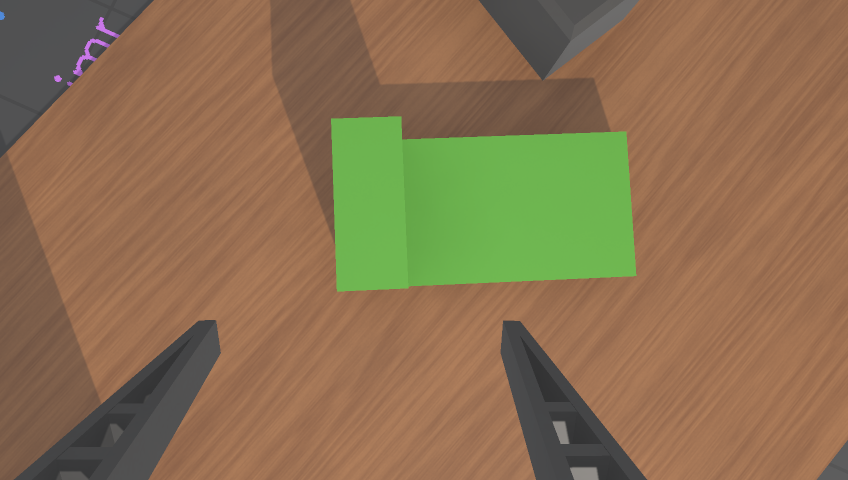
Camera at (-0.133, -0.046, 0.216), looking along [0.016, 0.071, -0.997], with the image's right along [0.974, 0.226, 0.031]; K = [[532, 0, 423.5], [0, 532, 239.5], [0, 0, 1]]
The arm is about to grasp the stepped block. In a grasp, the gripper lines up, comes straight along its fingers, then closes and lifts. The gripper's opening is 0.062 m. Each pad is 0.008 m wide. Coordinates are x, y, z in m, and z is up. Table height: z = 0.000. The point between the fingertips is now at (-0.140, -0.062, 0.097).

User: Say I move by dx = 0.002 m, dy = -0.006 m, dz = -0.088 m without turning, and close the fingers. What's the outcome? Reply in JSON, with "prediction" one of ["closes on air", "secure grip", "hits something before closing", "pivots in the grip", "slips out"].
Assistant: {"prediction": "closes on air"}
